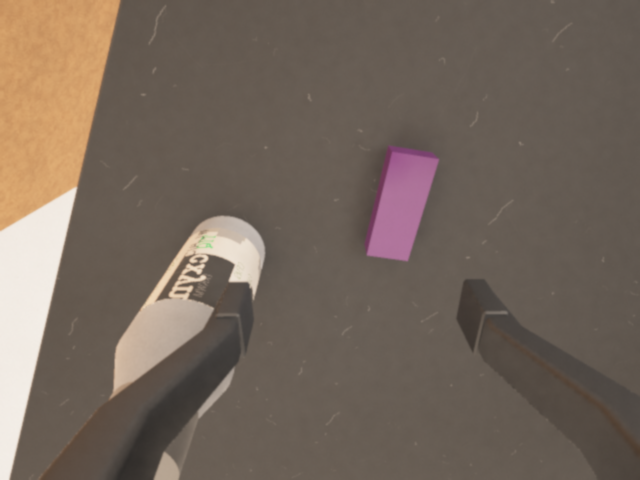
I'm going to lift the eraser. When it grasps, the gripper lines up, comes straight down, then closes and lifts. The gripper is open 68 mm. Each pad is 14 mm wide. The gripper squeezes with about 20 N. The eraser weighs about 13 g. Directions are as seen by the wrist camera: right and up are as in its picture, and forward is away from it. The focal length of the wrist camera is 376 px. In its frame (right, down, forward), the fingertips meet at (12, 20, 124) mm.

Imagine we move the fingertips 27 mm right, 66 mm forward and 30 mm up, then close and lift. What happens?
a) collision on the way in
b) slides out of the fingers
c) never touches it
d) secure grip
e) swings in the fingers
c

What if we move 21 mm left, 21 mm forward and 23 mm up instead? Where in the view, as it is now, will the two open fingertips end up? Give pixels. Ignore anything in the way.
(206, 234) and (383, 232)

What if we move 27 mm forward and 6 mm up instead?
(264, 275) and (434, 273)

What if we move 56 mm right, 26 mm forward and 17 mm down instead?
(403, 334) and (575, 332)

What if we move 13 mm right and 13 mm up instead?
(291, 263) and (498, 260)

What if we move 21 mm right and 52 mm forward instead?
(317, 283) and (463, 282)

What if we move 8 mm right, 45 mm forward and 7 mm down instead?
(288, 300) and (440, 299)
